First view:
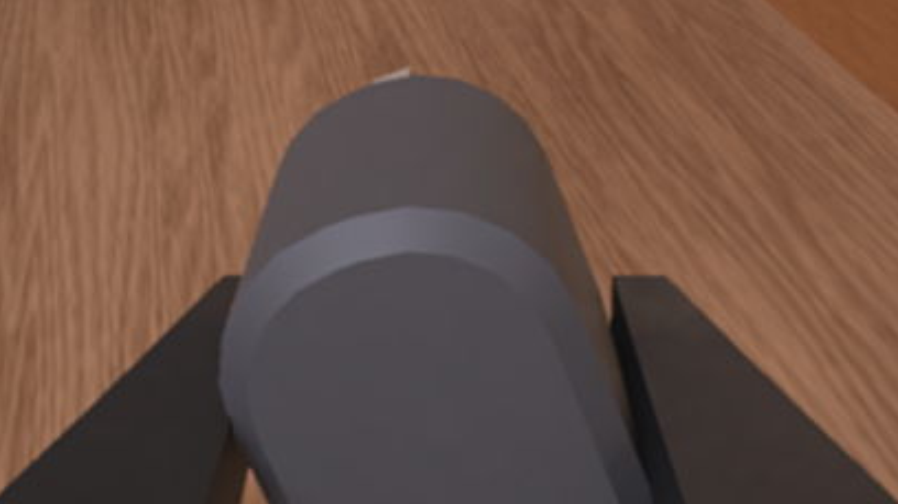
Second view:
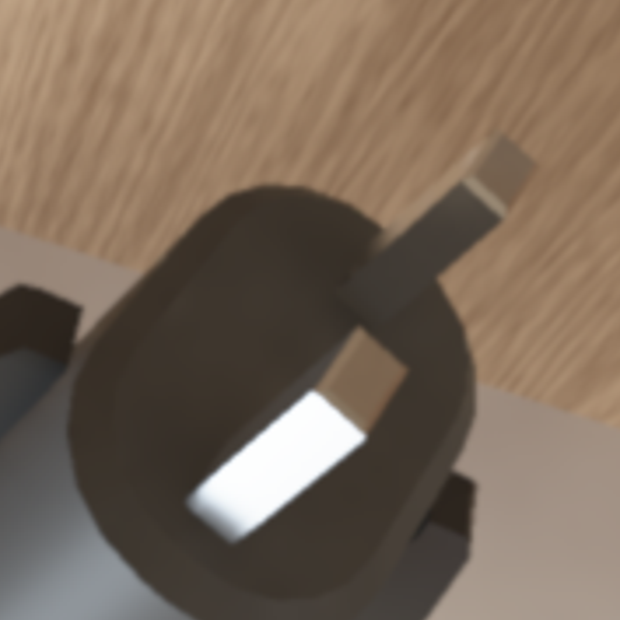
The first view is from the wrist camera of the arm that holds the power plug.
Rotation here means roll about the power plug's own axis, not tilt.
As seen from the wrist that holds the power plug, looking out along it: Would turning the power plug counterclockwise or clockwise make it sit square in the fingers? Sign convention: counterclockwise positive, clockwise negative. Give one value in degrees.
-21
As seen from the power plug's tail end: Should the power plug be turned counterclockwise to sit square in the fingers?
no
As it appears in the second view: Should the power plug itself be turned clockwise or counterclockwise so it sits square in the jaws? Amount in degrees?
counterclockwise, 21°
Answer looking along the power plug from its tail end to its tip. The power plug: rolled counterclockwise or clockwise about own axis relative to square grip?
counterclockwise
